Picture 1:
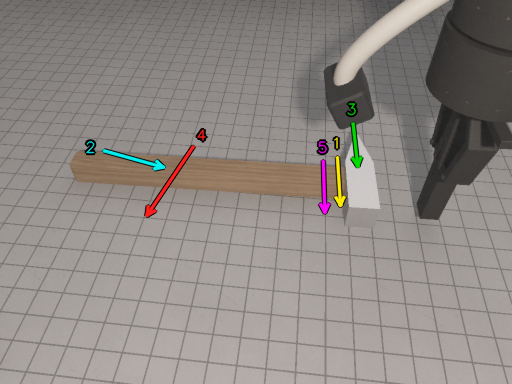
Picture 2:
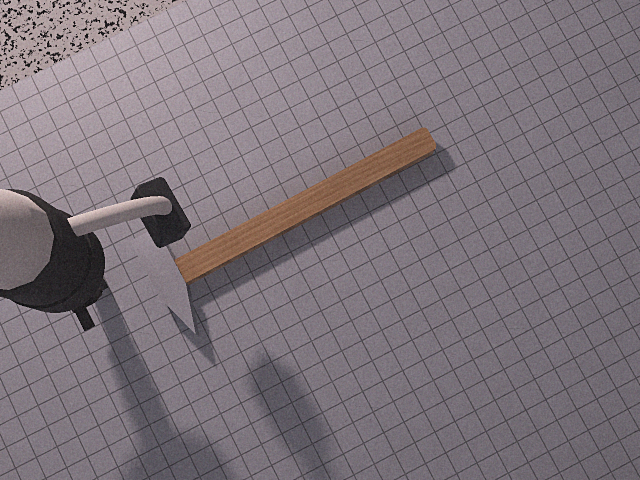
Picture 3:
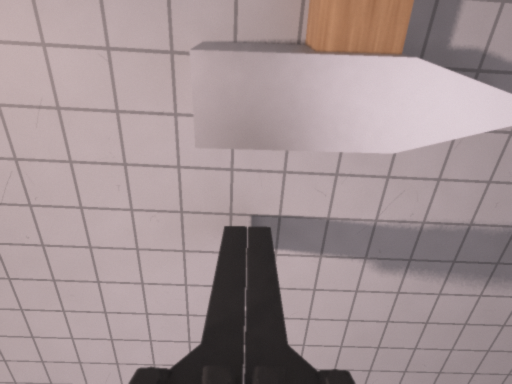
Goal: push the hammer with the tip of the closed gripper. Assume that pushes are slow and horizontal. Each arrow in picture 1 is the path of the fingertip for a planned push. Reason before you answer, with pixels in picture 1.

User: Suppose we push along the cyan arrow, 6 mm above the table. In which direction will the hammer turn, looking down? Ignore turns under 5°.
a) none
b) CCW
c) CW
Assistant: Center of mass: (335, 182)
Path: (104, 150) to (163, 167)
Looking along the push, its line passes 32 mm right of the center of mass.
The fingertip meets that side 74° from head-on, so it slides along it, and the force ends up near the center of mass.
Answer: a
